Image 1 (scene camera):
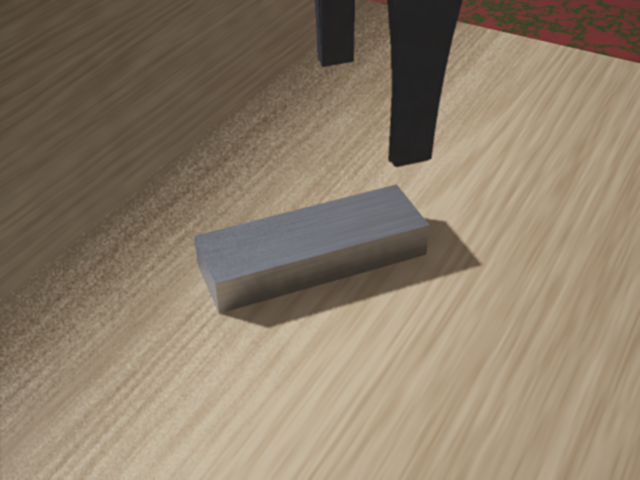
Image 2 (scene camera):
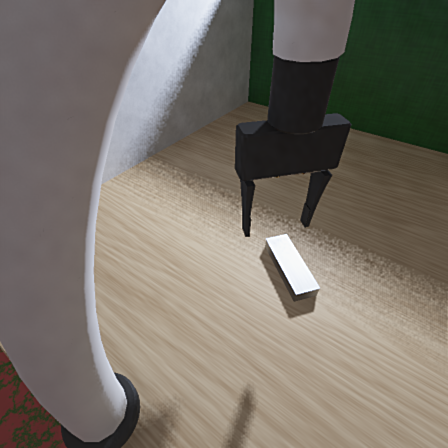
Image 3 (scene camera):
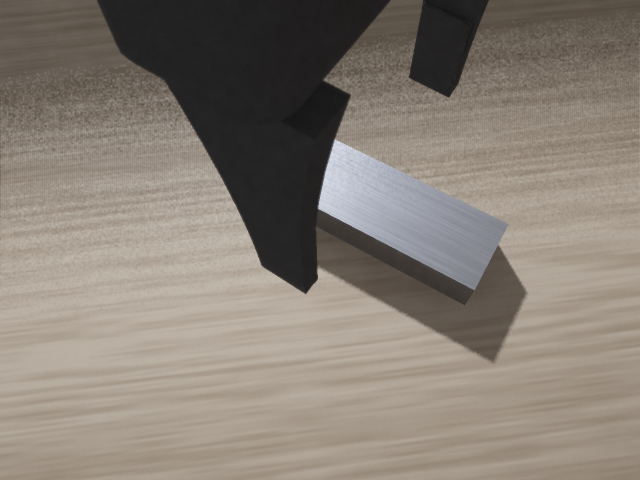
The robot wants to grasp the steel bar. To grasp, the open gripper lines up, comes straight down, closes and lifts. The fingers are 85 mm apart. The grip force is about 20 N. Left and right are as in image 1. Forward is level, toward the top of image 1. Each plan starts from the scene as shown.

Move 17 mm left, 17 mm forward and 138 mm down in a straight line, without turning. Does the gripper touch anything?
Yes.

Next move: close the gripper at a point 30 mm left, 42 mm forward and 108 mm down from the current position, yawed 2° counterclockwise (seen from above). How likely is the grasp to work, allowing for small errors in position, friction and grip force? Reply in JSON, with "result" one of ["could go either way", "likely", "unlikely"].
{"result": "could go either way"}

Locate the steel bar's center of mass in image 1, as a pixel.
(312, 245)

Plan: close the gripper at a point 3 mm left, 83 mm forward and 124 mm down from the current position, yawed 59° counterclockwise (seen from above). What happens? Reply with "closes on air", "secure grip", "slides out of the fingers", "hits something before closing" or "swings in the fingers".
slides out of the fingers

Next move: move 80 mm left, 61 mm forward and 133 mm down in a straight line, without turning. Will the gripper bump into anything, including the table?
Yes

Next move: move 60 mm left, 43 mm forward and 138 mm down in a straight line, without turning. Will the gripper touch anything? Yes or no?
Yes

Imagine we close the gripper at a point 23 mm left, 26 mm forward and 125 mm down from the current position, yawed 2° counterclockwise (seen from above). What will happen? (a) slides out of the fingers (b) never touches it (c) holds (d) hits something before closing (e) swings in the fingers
c

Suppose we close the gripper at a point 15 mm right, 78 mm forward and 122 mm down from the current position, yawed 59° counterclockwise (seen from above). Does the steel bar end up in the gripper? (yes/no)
no

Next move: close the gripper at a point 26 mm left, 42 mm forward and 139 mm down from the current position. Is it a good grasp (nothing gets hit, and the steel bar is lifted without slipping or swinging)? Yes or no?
No

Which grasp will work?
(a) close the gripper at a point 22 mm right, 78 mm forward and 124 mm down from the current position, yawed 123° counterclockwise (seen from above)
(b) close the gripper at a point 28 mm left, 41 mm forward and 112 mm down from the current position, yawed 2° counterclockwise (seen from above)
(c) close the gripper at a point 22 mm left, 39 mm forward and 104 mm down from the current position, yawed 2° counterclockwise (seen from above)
(b)

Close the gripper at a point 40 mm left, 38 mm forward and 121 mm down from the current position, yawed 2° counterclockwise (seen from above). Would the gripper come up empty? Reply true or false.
false

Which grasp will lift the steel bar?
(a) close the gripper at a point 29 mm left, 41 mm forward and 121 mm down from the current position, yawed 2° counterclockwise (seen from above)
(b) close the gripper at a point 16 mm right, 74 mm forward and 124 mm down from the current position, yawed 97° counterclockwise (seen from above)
(a)
